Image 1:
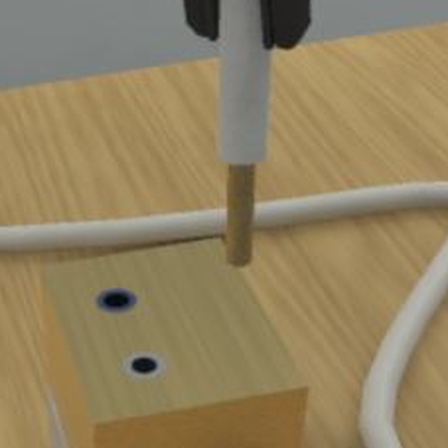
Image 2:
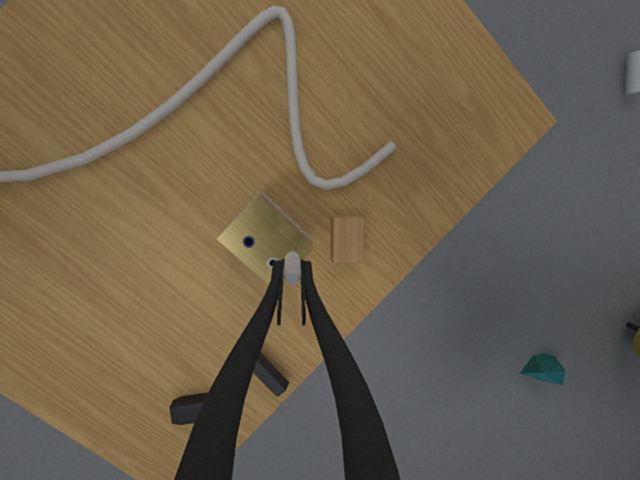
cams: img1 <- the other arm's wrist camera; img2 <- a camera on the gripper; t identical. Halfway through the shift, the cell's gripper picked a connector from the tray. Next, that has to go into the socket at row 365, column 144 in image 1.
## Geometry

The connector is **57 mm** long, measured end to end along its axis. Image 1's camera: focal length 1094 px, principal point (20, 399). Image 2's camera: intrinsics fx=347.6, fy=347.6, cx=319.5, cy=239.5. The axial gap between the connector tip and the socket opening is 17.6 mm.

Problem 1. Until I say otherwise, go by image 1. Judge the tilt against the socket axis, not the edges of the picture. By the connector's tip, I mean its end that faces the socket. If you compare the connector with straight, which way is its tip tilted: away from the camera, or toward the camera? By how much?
Toward the camera, 3 degrees

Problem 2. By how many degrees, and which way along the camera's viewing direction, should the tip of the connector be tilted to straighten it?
3° away from the camera

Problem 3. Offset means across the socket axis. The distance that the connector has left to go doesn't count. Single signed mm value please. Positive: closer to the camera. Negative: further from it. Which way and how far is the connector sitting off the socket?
-3.7

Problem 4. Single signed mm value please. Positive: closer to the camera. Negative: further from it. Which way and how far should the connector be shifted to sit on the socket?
3.7

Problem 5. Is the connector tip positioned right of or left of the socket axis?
right
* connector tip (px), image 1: (238, 263)
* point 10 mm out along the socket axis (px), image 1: (143, 316)
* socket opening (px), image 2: (272, 263)
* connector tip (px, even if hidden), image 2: (292, 252)
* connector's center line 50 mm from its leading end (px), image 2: (292, 274)
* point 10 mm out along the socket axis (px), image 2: (272, 267)
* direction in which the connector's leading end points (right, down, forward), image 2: [-0.08, -0.14, 0.99]
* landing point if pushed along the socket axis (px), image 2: (291, 246)
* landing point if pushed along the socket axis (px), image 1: (232, 353)
